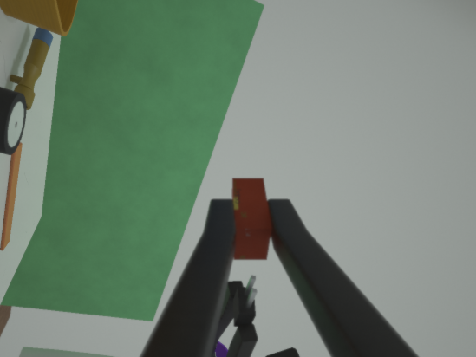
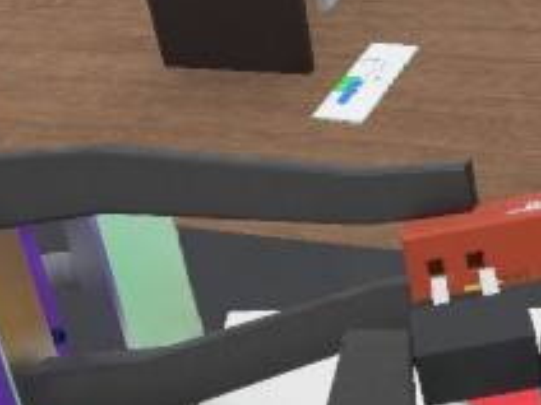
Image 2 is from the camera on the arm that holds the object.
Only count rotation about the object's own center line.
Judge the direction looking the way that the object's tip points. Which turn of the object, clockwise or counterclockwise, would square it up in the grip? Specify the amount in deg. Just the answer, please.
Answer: 12 degrees clockwise
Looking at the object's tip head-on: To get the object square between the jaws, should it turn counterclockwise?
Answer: yes
